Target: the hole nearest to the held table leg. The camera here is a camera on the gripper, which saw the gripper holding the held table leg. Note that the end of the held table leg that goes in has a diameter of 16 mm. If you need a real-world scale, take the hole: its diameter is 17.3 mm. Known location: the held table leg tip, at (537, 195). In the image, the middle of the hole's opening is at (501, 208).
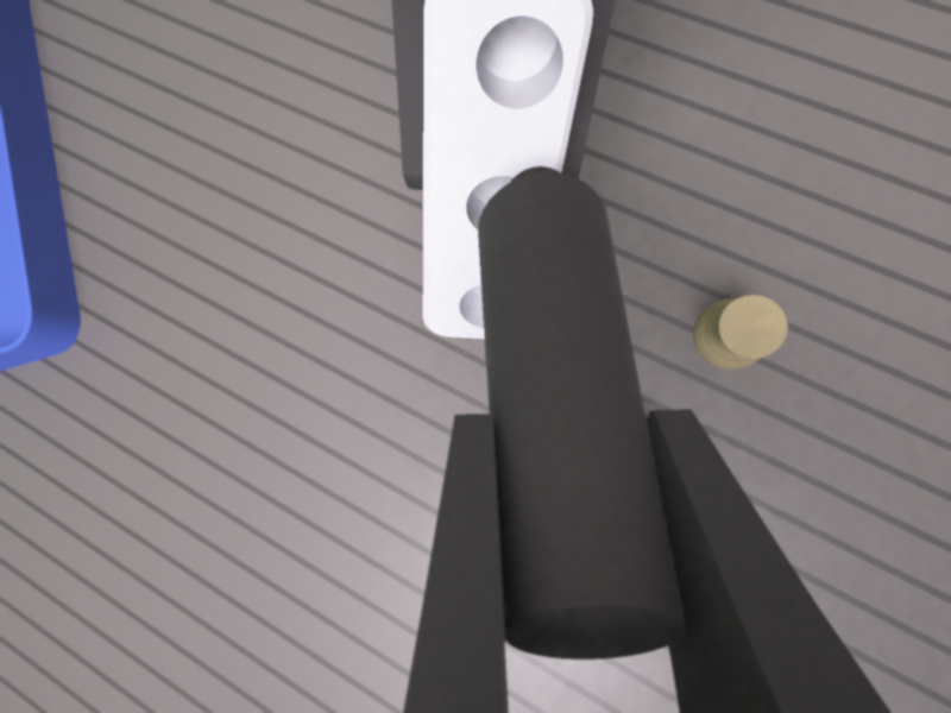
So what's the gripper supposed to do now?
Move the held table leg 0.009 m left and 0.003 m farther from the camera. Then guide it straight in.
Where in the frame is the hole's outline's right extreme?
(537, 204)
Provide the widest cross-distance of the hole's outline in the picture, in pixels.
72 px
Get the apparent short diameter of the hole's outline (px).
62 px
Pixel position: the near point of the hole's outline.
(497, 175)
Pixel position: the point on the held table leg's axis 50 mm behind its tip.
(557, 350)
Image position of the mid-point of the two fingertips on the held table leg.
(567, 432)
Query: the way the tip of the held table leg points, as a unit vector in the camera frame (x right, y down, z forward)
[0.01, -0.74, 0.68]
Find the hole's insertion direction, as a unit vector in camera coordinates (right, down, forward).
[0.01, -0.74, 0.67]
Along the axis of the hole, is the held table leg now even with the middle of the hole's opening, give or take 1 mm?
yes
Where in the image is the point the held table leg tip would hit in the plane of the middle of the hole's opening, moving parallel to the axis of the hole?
(537, 194)
